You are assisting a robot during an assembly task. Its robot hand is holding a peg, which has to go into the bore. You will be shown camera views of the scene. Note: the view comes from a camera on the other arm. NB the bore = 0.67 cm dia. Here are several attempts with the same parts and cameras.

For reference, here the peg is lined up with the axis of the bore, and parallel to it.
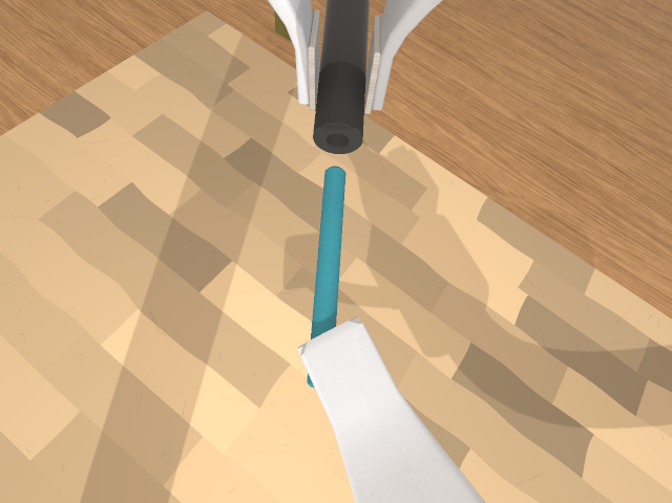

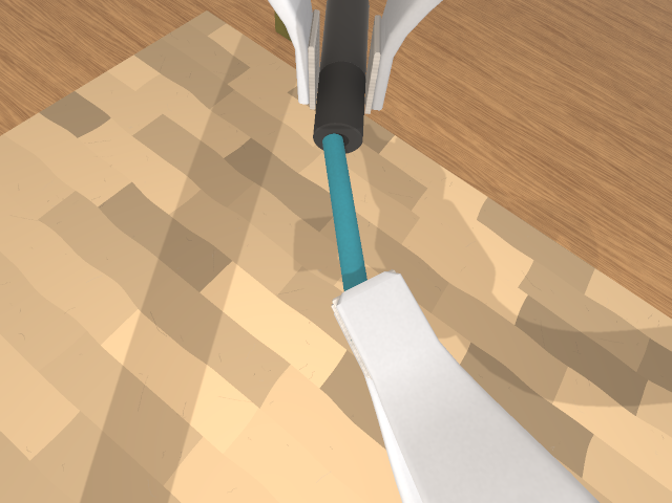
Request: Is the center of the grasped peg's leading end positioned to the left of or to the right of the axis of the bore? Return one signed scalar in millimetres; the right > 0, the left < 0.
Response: -2
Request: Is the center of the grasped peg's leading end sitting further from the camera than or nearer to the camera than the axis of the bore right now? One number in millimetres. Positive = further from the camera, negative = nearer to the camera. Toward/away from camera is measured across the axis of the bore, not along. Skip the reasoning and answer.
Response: -1
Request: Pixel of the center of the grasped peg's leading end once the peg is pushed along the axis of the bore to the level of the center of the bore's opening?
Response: (332, 137)

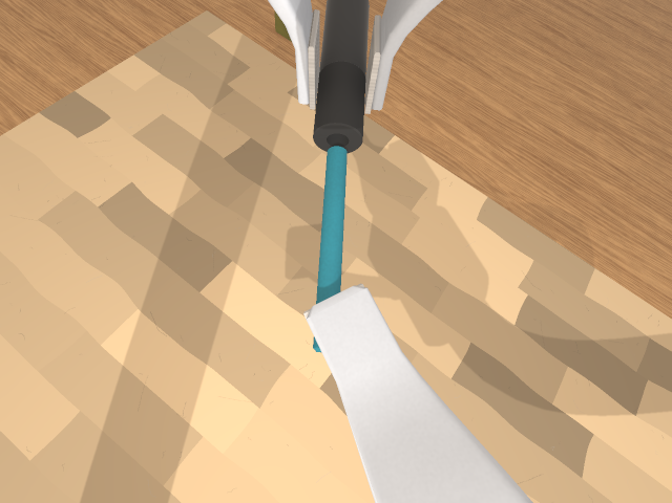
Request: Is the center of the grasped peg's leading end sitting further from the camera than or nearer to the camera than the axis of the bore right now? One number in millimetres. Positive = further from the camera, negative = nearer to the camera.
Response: 2
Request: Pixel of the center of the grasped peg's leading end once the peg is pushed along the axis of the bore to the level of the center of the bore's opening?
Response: (337, 144)

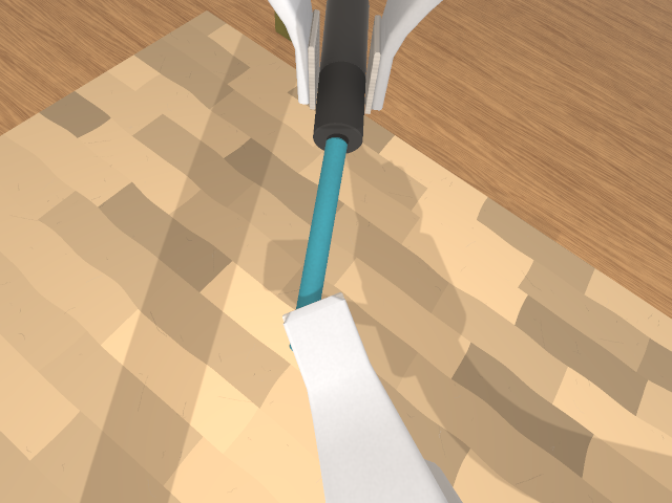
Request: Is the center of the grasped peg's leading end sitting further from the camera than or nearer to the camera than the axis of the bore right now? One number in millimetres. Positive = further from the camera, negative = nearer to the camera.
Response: -4
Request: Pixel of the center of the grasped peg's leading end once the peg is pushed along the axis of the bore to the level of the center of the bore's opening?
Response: (338, 131)

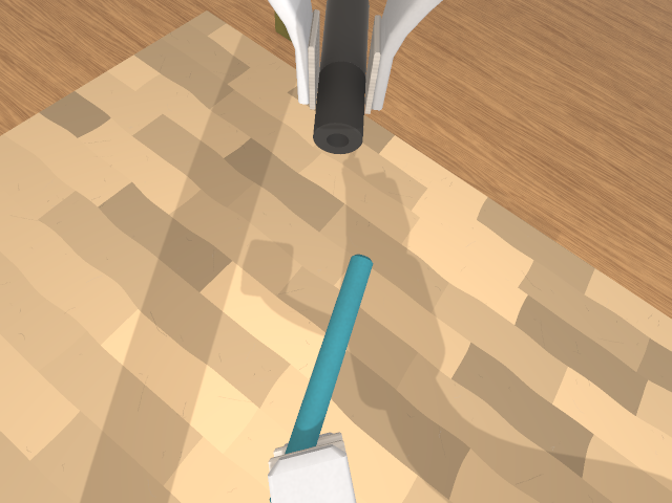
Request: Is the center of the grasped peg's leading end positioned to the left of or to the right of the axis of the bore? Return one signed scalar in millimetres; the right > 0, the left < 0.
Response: 9
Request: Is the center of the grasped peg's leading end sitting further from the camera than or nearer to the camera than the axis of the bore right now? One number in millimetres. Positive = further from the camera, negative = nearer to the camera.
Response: 0
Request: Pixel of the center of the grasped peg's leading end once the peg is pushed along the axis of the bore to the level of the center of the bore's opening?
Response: (368, 141)

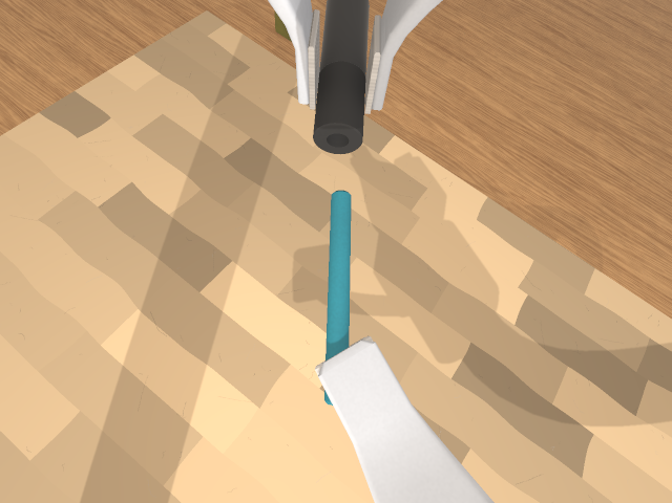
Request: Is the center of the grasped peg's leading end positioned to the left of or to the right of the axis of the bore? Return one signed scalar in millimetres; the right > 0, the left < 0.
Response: 2
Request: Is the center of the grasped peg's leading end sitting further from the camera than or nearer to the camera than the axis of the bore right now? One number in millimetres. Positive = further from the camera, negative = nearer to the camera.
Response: 6
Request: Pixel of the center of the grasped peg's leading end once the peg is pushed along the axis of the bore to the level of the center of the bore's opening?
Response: (344, 152)

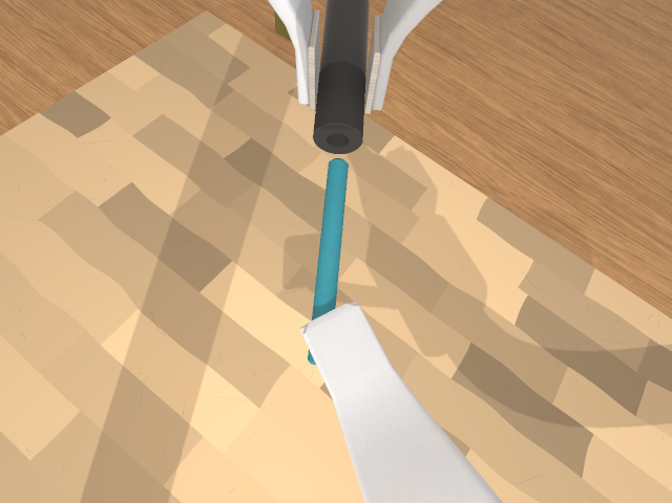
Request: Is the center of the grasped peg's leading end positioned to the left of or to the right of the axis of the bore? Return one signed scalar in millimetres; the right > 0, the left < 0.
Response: 1
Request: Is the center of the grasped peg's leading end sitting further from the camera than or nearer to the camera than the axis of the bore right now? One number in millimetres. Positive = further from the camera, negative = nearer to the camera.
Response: 3
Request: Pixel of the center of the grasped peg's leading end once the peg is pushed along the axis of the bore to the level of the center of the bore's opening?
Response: (339, 146)

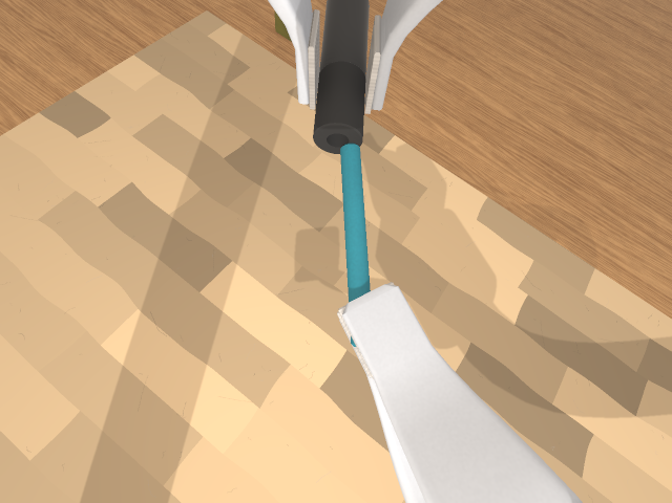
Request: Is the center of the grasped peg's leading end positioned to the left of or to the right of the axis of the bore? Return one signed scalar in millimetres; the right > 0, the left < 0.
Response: 4
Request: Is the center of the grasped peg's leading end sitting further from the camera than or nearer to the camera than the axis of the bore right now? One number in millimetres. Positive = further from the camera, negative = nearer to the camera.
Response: 2
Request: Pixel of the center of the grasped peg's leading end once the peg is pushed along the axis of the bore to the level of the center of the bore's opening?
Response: (350, 145)
